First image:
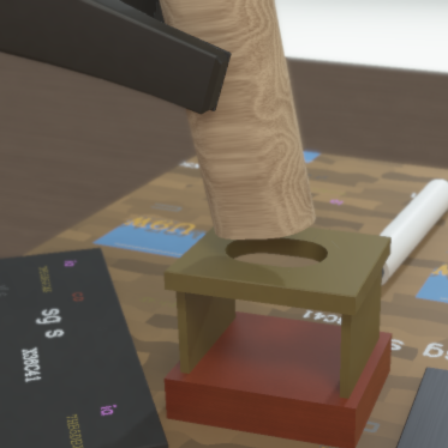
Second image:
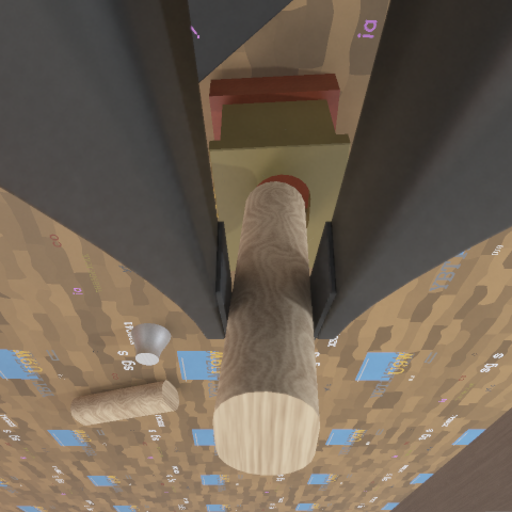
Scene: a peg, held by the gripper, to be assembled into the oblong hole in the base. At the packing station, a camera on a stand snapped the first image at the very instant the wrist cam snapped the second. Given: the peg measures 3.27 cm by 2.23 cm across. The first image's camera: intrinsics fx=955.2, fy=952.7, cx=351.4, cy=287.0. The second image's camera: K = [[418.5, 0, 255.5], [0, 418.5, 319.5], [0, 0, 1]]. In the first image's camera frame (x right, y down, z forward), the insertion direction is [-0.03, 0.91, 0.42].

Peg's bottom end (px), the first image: (264, 224)
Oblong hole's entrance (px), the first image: (276, 251)
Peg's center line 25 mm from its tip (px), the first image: (248, 148)
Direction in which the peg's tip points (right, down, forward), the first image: [0.16, 0.89, 0.43]
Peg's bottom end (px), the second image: (274, 223)
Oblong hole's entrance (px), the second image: (280, 211)
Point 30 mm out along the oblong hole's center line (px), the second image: (285, 265)
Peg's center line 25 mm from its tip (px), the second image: (272, 261)
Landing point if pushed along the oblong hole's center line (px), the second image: (273, 206)
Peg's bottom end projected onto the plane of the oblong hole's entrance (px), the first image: (265, 253)
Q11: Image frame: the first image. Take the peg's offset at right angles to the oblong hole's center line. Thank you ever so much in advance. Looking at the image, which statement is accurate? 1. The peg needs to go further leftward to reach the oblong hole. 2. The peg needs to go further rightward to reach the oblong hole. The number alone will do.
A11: 2
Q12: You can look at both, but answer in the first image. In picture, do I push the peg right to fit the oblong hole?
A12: Yes
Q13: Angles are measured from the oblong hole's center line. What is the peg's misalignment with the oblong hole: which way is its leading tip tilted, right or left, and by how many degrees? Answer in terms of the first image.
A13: Right, 10 degrees
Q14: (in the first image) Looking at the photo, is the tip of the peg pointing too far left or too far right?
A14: It's pointing too far right.
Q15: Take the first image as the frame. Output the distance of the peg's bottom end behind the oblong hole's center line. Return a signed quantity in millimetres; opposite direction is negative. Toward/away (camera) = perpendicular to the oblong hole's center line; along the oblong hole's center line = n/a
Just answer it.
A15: -2.0
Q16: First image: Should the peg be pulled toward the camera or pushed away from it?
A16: pushed
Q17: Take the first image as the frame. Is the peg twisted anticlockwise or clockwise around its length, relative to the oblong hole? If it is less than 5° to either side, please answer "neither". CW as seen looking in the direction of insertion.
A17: neither
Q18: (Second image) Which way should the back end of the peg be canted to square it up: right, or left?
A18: It should be canted right.
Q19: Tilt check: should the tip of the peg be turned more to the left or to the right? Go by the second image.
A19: left
